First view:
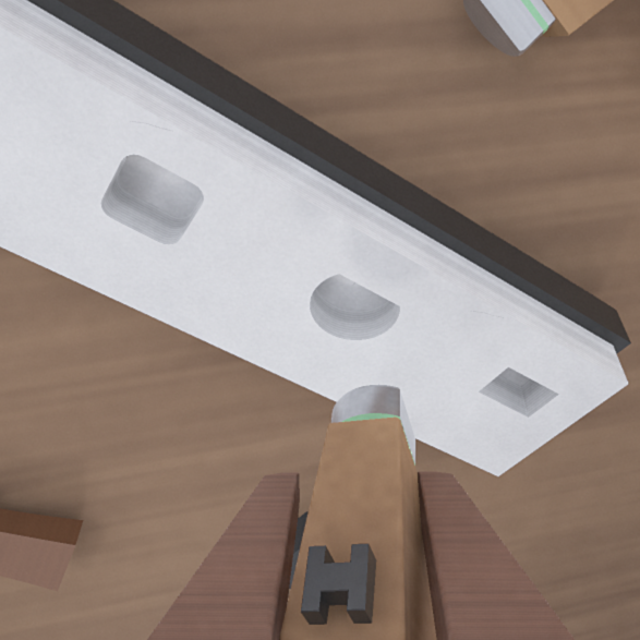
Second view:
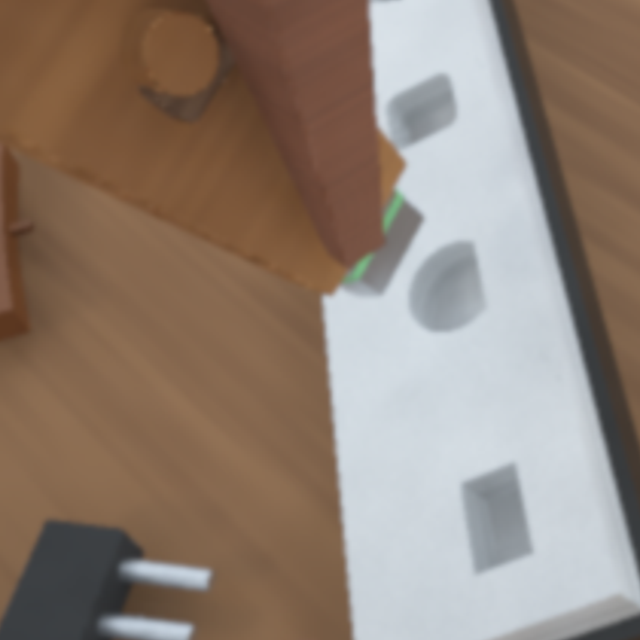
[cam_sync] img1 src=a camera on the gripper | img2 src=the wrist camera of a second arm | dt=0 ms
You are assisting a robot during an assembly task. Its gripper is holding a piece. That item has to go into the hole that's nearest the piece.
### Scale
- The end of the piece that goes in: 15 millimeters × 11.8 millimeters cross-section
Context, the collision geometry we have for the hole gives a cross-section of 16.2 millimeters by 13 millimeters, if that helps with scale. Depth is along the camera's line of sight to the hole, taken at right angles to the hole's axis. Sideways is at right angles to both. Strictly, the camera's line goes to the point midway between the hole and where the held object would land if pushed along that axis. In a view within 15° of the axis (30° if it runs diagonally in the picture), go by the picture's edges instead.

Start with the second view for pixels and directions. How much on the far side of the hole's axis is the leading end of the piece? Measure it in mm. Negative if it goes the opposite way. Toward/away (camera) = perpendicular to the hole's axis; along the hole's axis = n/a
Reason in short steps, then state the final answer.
The second view: leading end at [383, 250], hole at [452, 285]
The first view: leading end at [380, 414], hole at [354, 307]
Let g be the gap along the axis, d the offset away from the second view's camera, and s the offset downward in the second view
s ≈ 3.0 mm
In the second view it looks 10.1 mm out along the axis: 0.67 g + 0.75 d - 0.01 s = 10.1
In the first view it looks 4.8 mm across the axis (right is positive): -1.0 d - 0.04 s = 4.8
Solving: g = 20.6 mm, d = -4.9 mm
Answer: -4.9
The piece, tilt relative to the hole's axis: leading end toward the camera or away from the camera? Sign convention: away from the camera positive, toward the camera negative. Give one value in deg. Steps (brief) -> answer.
If it were straight, the piece would be seen about 46° from end-on
It's seen about 48° from end-on
Its rear end leans 48 - 46 = 2° away from the camera, so its leading end points toward the camera
Answer: -2
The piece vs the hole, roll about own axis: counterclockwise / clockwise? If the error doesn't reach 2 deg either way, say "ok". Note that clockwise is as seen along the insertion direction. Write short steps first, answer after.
Across its leading end, its midline runs from [358, 295] to [408, 206]
Matched to the hole, that would run from [389, 292] to [378, 211]
So it's rolled about 43° clockwise
Answer: clockwise
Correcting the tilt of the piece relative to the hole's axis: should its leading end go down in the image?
yes
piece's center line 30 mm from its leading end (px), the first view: [371, 625]
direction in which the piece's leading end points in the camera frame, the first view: [0.07, -0.63, 0.77]
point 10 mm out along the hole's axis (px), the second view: [419, 254]
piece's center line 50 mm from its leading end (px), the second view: [82, 13]
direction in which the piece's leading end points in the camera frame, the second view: [0.46, 0.44, 0.77]
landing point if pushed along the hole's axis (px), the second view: [457, 316]
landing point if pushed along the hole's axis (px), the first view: [380, 322]
